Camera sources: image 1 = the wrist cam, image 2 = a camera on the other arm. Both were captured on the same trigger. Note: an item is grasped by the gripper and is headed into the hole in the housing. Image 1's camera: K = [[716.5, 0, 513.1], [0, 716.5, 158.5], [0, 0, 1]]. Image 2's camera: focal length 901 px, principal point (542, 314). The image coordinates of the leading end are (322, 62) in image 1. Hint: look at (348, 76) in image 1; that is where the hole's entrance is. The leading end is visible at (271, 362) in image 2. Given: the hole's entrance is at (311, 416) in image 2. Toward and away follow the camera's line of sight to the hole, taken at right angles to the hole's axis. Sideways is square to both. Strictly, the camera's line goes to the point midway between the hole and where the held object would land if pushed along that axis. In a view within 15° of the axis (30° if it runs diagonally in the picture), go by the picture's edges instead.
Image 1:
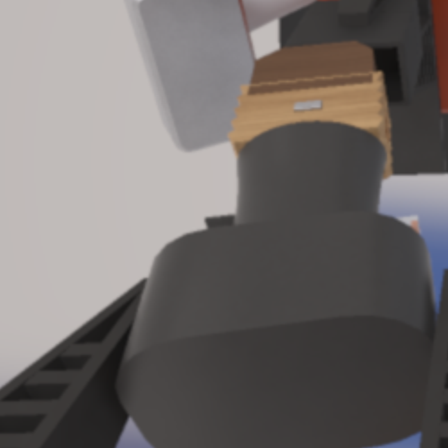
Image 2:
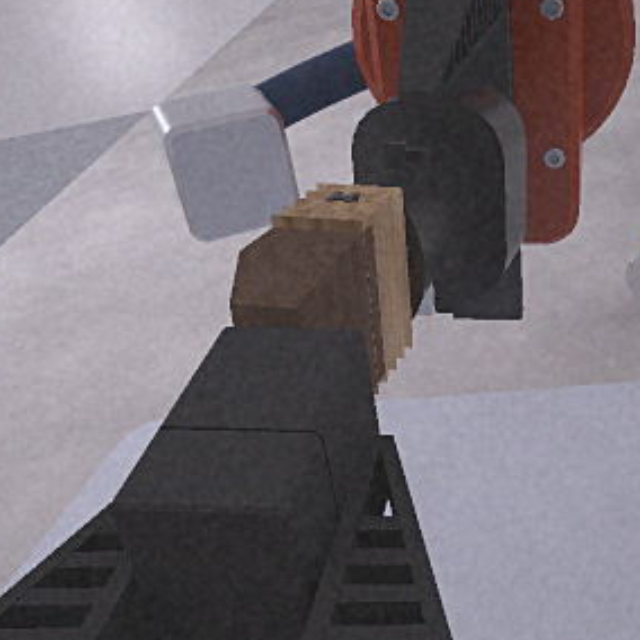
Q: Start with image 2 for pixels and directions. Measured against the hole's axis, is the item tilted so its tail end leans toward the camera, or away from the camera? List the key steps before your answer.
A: Leading end at (271, 362)
50 mm back along its center line: (417, 216)
If it were straight, that would be at (373, 172)
The difference has a component of 16.8 px away from the camera
At about 5.6 px/mm, that's 16.8 / 5.6 = 3.0 mm
Its tail end leans asin(3.0 / 50) = 3° that way, so its leading end points toward the camera
So: away
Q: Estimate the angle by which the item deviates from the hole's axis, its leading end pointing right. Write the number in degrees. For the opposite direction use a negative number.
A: -11
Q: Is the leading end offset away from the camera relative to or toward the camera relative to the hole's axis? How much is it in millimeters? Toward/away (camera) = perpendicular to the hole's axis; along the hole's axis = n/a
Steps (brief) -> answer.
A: Image 2: leading end at (271, 362), hole at (311, 416)
Image 1: leading end at (322, 62), hole at (348, 76)
Let g be the gap along the axis, d the offset away from image 2's camera, and s the offset to the right in image 2
s ≈ -6.2 mm
In image 2 it looks 3.7 mm out along the axis: 0.68 g - 0.73 d - 0.03 s = 3.7
In image 1 it looks -5.5 mm across the axis (right is positive): 0.53 d + 0.85 s = -5.5
Solving: g = 4.7 mm, d = -0.4 mm
So: toward, 0.4 mm
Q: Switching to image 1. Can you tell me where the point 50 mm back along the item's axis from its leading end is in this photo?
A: (304, 256)
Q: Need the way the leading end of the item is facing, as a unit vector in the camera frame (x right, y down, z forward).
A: [-0.16, -0.63, 0.76]
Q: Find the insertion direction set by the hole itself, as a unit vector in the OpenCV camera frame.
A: [-0.01, -0.53, 0.85]
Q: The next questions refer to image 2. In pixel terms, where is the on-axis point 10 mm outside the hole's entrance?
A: (335, 360)
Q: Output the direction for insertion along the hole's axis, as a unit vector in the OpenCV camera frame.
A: [-0.06, 0.55, -0.83]
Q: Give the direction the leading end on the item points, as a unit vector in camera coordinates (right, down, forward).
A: [-0.20, 0.42, -0.89]
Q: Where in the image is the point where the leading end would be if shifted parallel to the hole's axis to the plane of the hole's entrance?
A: (257, 389)
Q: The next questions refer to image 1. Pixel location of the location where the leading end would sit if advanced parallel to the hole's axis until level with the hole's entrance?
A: (327, 52)
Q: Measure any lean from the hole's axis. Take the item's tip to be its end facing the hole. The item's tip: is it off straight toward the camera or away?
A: Toward, by 2°.
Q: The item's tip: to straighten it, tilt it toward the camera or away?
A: Away, by 2°.
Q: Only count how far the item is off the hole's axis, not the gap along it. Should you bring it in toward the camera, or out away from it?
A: Out away from it
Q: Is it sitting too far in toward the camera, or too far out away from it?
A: Too far in toward the camera
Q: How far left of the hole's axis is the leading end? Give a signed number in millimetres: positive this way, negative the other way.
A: 5.6
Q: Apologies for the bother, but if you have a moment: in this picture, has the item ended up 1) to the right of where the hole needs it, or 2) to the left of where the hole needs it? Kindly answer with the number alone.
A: 2
